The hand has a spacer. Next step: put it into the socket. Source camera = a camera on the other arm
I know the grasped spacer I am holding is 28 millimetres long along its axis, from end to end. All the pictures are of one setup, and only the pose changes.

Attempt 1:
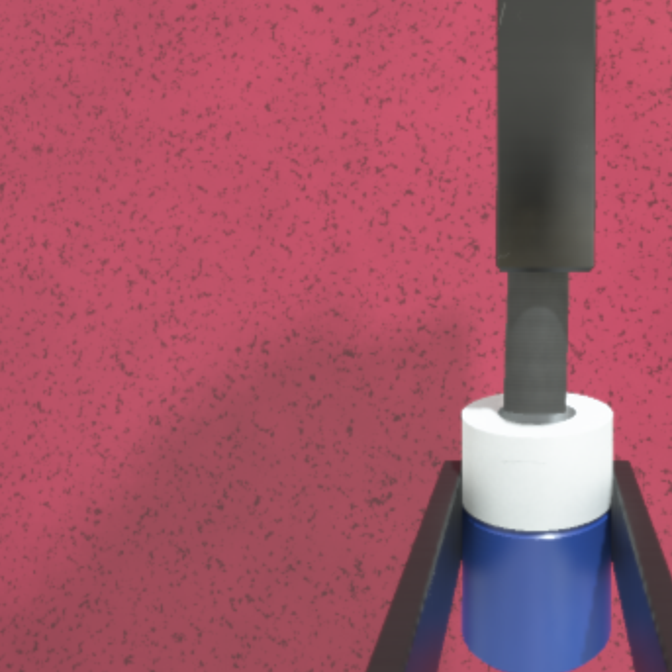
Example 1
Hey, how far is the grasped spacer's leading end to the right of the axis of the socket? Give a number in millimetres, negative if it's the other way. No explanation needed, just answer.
-0.4
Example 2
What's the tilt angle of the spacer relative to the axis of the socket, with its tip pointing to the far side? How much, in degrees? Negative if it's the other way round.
-11
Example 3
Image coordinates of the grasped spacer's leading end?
[534, 410]
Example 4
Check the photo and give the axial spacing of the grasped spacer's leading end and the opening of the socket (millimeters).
1.3

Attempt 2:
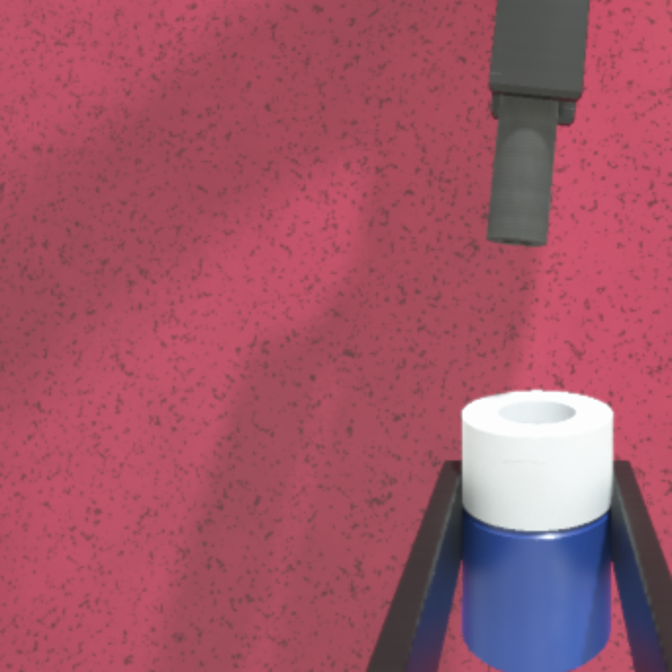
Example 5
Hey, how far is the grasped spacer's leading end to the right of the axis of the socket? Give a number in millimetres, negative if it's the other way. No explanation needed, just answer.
-3.5
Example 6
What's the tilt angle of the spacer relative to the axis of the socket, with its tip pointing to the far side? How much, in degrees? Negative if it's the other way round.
-11
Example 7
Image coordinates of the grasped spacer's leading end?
[516, 242]
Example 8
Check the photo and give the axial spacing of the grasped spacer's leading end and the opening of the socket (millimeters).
27.2

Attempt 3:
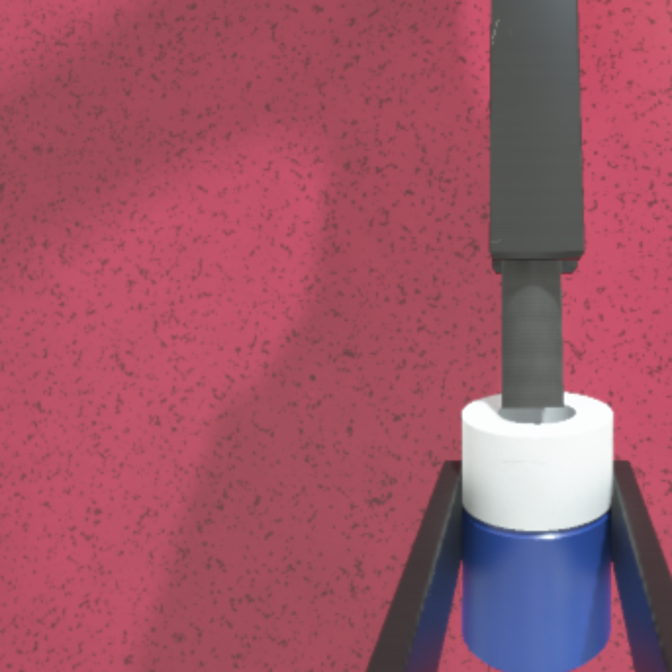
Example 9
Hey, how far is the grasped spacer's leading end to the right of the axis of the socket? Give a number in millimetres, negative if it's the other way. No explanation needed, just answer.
-0.7
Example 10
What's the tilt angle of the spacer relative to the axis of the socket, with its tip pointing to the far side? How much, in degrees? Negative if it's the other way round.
-16
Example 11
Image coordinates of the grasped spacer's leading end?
[532, 407]
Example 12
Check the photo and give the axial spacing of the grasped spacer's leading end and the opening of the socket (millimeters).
1.5

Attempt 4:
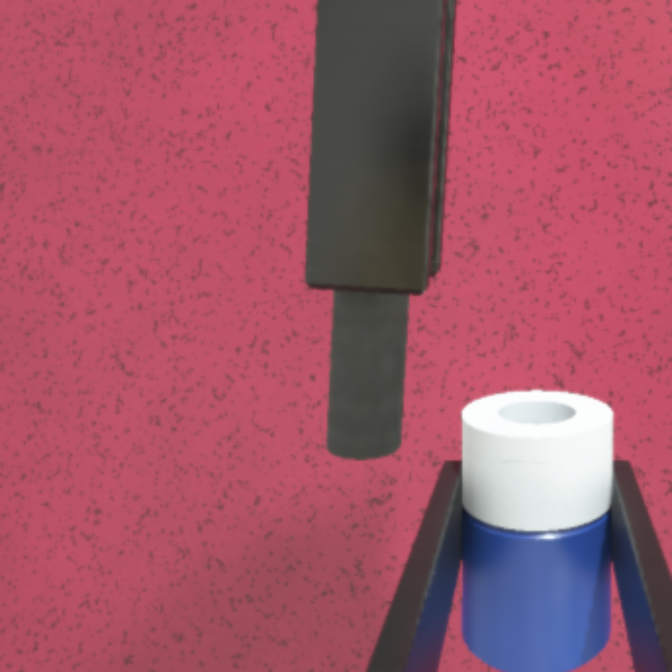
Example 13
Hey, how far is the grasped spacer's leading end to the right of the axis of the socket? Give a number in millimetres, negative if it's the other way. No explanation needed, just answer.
-25.2
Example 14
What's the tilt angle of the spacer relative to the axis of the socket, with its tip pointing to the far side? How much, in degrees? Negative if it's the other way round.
3
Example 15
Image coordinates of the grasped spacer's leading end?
[364, 444]
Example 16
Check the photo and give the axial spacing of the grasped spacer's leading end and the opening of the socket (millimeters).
1.0

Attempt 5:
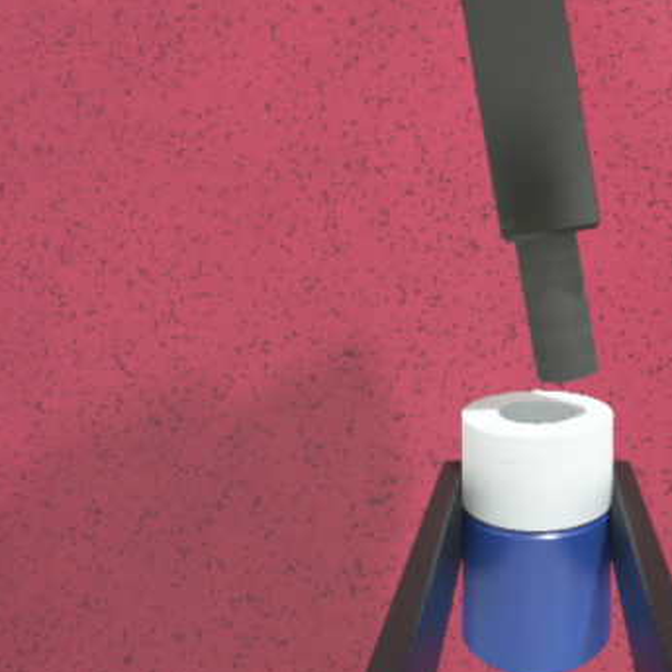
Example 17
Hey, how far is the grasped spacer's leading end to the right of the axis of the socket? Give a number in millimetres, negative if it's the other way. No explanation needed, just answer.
4.9
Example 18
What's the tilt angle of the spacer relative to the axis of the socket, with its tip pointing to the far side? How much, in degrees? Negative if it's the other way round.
0
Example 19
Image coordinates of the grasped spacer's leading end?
[568, 373]
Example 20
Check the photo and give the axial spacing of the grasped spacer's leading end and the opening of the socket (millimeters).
6.7

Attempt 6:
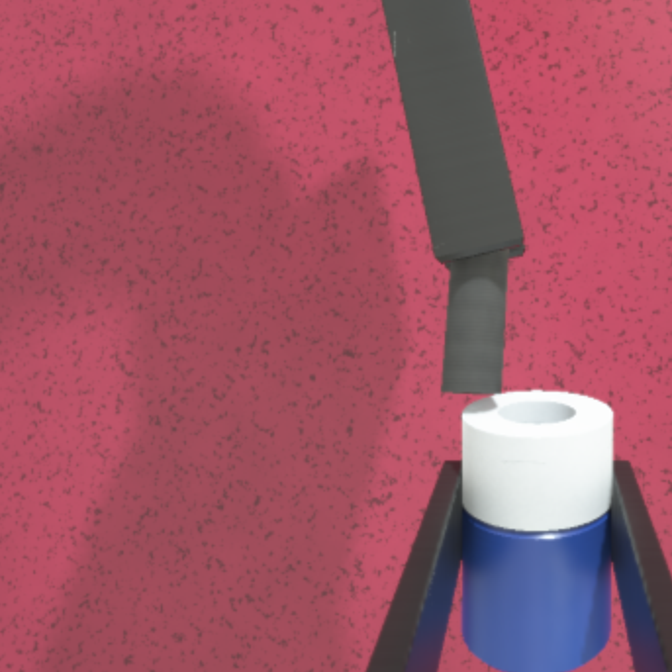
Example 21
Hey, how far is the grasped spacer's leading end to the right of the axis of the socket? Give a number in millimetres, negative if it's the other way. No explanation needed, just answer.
-10.7
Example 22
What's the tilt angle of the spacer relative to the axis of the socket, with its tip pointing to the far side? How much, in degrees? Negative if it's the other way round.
-18
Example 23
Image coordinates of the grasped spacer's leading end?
[471, 393]
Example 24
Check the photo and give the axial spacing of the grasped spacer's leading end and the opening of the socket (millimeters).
2.5

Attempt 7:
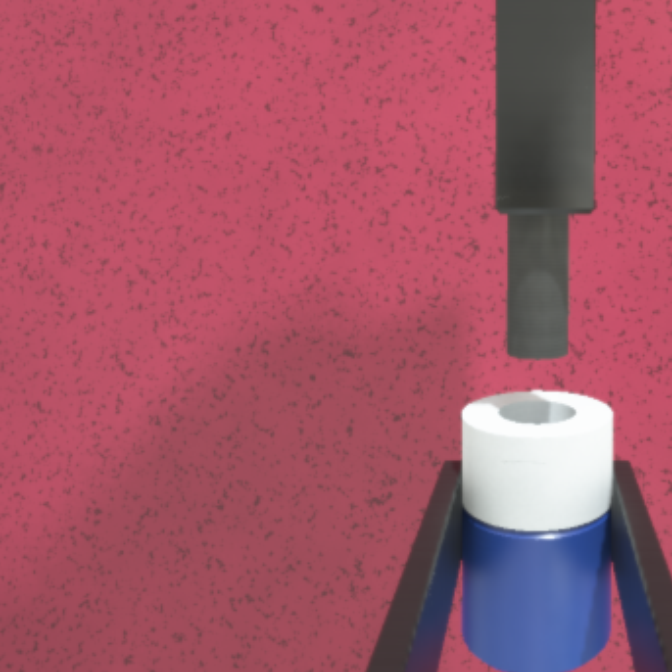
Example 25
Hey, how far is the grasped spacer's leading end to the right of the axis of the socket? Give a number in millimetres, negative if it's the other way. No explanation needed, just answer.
0.0
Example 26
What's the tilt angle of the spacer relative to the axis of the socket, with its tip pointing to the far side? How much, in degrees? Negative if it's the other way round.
0
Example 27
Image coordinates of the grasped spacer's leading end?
[537, 352]
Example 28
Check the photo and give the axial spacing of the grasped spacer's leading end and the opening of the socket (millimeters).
9.5

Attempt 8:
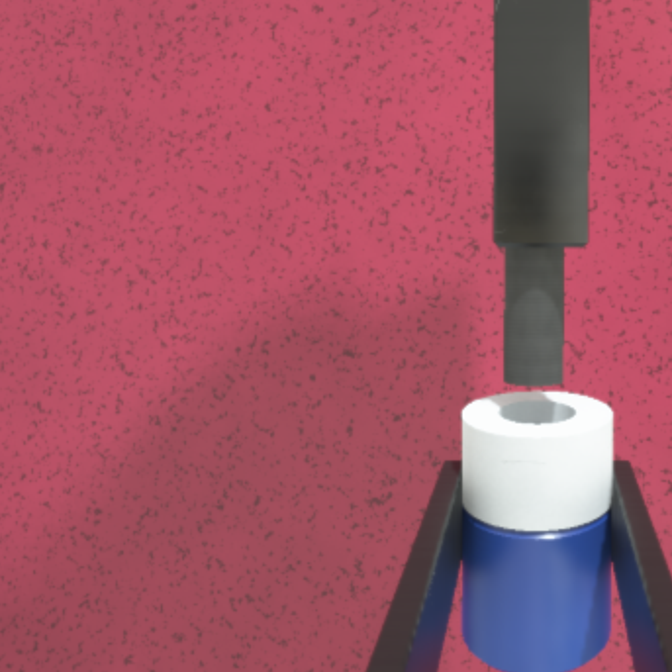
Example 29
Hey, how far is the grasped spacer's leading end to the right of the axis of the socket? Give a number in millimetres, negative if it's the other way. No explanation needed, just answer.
-0.7
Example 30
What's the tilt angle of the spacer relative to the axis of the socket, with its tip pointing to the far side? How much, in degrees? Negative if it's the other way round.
-5
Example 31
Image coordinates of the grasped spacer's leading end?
[533, 380]
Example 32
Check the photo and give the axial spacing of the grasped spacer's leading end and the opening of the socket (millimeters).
4.4
